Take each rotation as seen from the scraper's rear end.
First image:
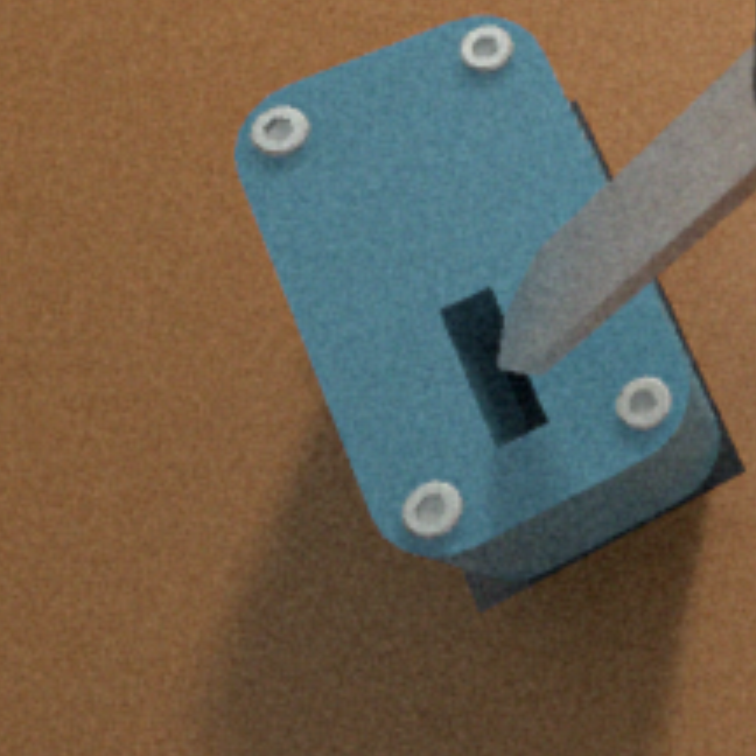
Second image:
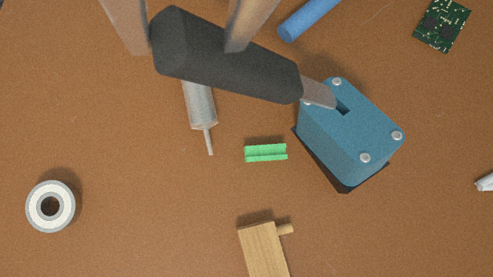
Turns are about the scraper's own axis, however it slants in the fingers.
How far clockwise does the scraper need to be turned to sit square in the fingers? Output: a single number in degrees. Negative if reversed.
9
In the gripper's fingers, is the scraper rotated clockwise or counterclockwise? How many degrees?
counterclockwise, 9 degrees
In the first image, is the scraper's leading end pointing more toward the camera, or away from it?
away
